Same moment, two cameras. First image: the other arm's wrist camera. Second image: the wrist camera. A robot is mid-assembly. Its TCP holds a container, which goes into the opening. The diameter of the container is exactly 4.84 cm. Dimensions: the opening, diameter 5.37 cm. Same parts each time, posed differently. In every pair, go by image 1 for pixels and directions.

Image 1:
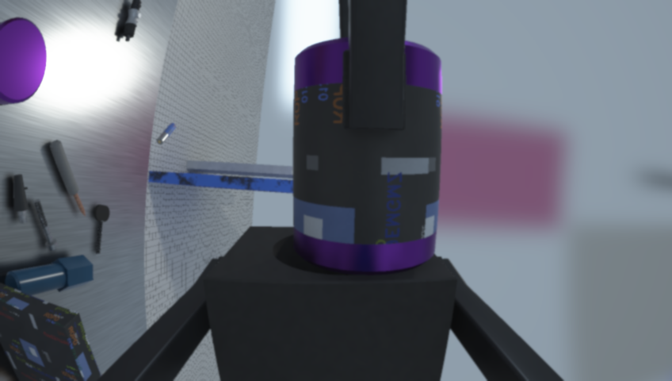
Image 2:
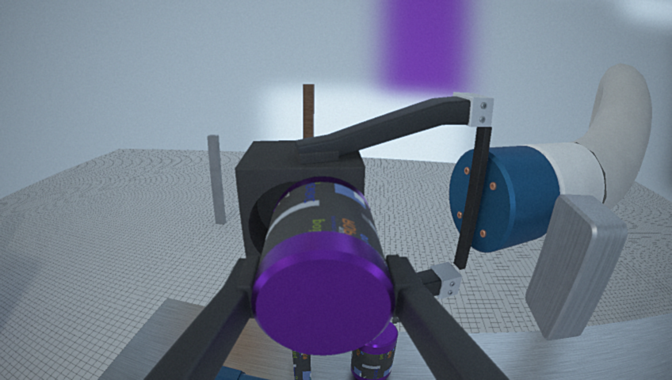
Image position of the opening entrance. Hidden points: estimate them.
(343, 247)

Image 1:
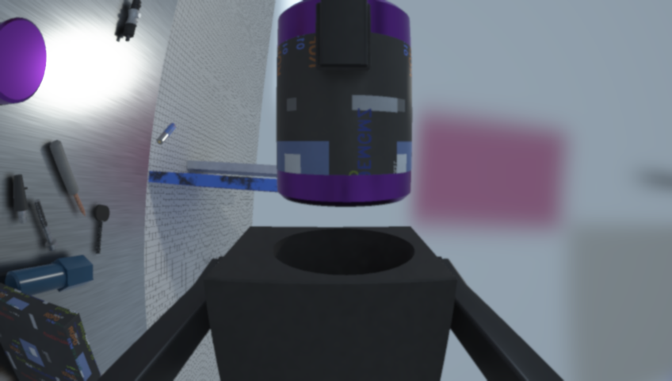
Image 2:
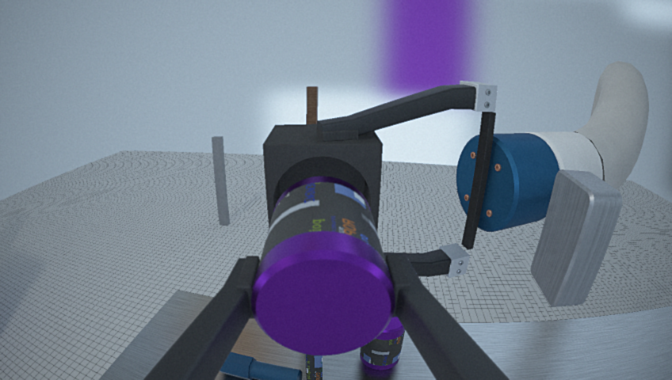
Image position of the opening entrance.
(343, 247)
